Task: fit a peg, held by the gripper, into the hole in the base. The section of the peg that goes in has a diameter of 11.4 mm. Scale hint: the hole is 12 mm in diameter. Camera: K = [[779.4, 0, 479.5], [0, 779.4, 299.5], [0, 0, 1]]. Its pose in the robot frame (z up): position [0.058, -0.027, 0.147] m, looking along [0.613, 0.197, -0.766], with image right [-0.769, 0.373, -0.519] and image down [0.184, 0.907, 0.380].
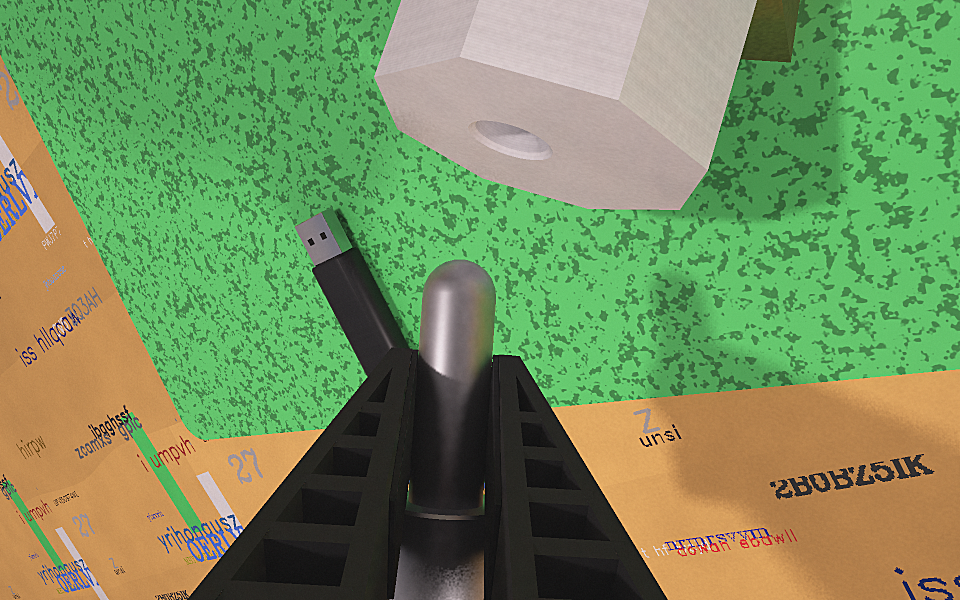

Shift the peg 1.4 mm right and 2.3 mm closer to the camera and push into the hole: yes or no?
No. Swing the peg's rear end 14° left and 3° closer to the camera, pivoting on its tip. Then make that move, and guide it straight in.
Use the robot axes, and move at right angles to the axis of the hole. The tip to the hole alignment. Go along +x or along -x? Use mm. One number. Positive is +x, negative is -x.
-2.5
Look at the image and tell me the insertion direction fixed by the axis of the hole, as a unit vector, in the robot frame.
[-0.33, -0.72, -0.61]
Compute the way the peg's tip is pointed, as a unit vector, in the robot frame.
[-0.20, -0.87, -0.46]
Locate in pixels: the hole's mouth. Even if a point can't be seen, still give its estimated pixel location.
(510, 141)
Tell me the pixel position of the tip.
(461, 260)
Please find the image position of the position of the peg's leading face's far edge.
(461, 261)
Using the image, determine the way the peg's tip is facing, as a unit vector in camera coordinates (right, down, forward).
[0.07, -1.00, 0.06]
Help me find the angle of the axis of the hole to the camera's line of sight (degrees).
71°
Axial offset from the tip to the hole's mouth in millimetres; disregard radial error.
19.8 mm
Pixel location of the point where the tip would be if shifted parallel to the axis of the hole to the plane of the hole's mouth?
(500, 142)
